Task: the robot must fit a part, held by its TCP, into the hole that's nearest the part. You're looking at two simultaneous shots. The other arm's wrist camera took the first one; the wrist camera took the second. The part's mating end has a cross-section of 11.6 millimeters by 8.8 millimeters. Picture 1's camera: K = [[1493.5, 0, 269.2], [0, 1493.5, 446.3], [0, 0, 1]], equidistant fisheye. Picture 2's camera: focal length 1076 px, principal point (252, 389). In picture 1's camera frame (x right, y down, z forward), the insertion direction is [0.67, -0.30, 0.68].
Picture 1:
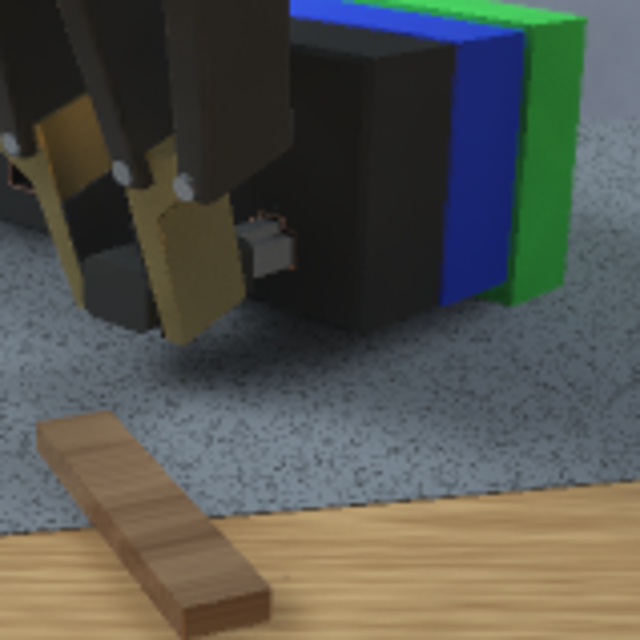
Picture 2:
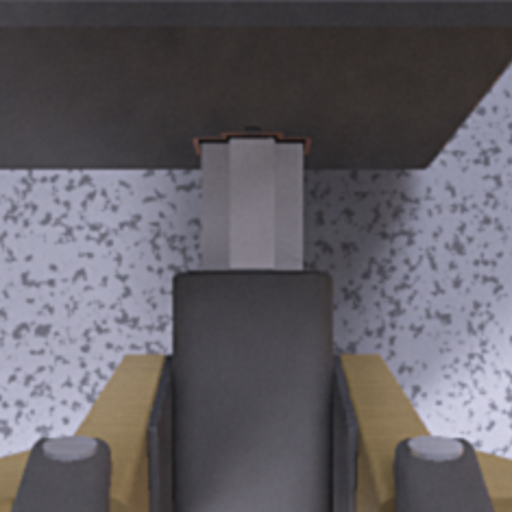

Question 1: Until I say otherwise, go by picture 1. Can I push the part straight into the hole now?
Yes. It's lined up and straight, so slide it straight in.
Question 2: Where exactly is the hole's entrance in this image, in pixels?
(272, 243)
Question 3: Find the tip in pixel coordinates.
(271, 244)
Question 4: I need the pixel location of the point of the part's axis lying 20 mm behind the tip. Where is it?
(205, 265)
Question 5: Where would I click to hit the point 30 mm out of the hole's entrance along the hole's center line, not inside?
(170, 275)
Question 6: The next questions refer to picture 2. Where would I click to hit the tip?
(252, 148)
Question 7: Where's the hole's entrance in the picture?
(252, 146)
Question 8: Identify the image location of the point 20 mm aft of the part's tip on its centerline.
(252, 318)
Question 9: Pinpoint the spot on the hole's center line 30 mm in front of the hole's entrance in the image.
(252, 401)
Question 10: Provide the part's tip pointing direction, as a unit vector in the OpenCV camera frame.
[0.00, -1.00, 0.00]
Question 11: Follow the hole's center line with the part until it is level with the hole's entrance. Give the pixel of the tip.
(252, 146)
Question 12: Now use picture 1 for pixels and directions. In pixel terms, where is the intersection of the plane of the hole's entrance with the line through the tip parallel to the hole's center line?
(271, 244)
